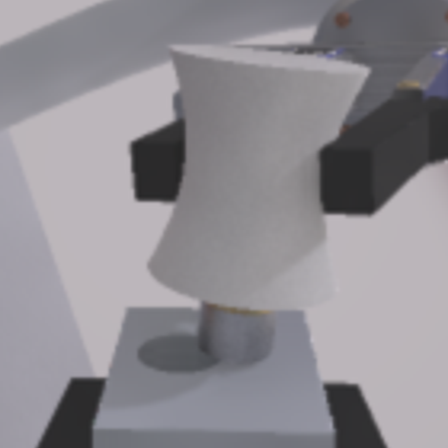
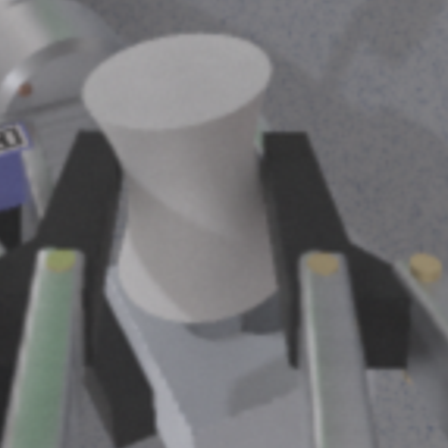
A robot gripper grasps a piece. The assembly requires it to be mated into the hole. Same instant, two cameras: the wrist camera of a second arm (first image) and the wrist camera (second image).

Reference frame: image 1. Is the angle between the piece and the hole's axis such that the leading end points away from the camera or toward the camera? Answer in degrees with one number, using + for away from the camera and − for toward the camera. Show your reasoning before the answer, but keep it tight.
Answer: If it were straight, the piece would be seen about 65° from end-on
It's seen about 66° from end-on
Its rear end leans 66 - 65 = 1° away from the camera, so its leading end points toward the camera
Answer: -1
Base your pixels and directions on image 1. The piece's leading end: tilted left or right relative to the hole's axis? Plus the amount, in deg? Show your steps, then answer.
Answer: Leading end at [233, 346]
50 mm back along its center line: [264, 95]
If it were straight, that would be at [239, 94]
The difference has a component of 24.8 px right
At about 5.45 px/mm, that's 24.8 / 5.45 = 4.6 mm
Its rear end leans asin(4.6 / 50) = 5° that way, so its leading end points left
Answer: left, 5°
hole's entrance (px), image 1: [180, 352]
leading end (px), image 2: [215, 312]
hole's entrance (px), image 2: [260, 305]
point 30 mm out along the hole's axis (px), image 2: [253, 183]
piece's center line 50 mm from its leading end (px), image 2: [181, 107]
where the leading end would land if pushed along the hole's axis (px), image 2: [215, 319]
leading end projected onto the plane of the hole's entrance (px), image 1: [233, 355]
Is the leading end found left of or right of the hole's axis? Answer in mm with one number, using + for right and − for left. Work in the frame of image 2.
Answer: -9.8
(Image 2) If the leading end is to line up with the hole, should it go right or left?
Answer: right
